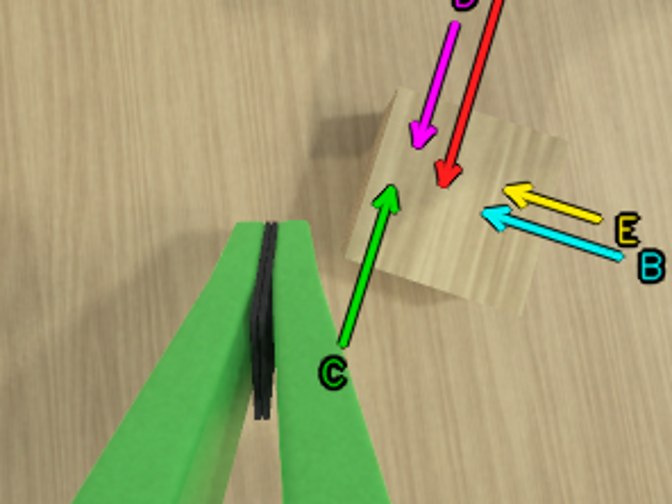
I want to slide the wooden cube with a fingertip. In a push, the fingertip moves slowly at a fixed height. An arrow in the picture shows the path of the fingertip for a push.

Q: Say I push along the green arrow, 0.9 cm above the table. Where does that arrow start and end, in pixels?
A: From (343, 344) to (391, 189)

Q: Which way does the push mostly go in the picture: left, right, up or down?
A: up

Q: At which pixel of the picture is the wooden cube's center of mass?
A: (443, 200)

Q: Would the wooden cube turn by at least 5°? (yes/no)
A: yes
